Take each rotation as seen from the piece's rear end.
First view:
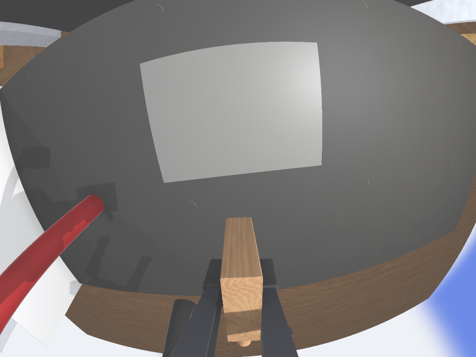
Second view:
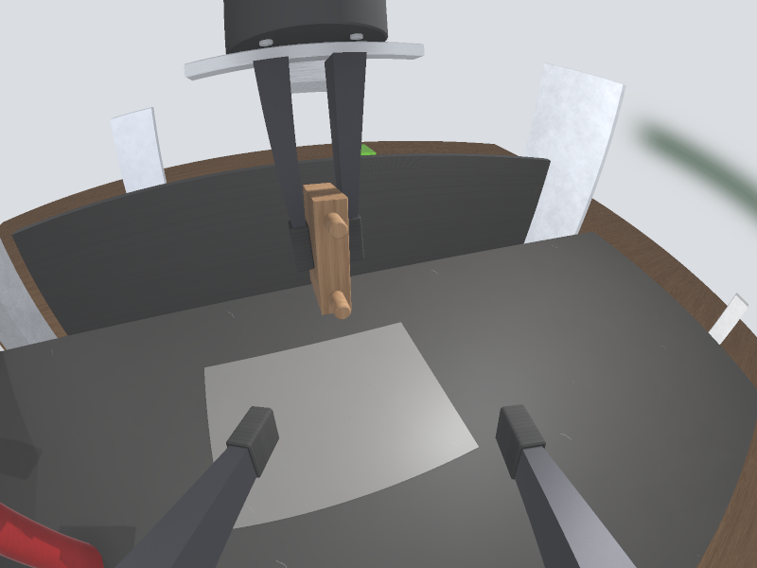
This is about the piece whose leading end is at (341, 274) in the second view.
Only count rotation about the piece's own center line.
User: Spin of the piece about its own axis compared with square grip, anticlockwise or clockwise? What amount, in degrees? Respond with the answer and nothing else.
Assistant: anticlockwise, 3.9°
